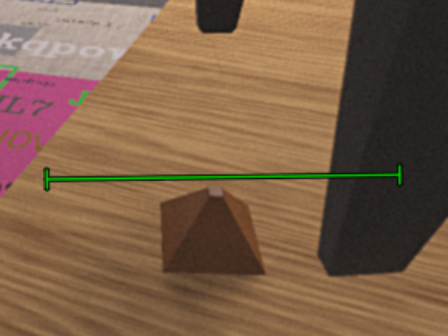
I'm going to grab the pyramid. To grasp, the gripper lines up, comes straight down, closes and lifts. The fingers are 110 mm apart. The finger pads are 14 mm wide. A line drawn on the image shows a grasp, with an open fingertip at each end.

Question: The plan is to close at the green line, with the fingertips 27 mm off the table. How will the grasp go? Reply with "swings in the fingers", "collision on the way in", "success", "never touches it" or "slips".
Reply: never touches it
